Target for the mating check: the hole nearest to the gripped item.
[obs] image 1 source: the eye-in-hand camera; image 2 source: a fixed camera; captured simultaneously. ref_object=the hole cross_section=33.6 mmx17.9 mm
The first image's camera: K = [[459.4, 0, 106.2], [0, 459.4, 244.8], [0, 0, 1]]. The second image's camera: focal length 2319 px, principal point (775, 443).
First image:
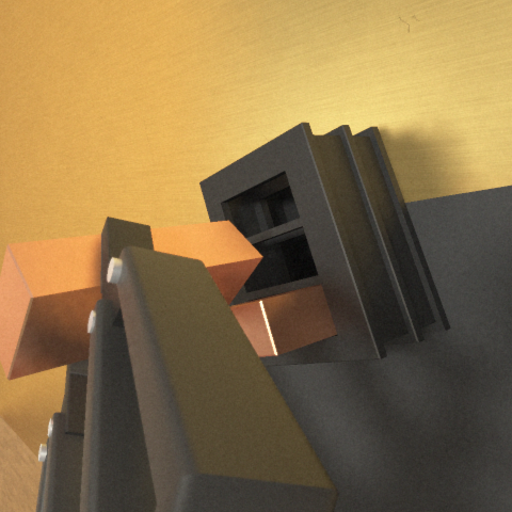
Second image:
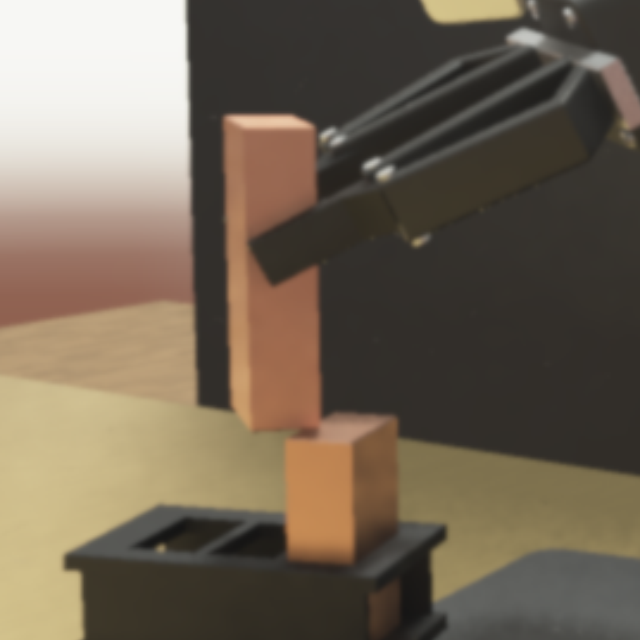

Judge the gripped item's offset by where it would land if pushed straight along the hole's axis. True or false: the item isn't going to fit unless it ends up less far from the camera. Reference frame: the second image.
True
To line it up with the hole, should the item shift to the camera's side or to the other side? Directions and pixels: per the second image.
the camera's side
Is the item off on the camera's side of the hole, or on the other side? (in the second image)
the other side
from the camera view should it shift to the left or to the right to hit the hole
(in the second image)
to the left
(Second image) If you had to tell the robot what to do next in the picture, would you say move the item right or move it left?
I'd say move it left.
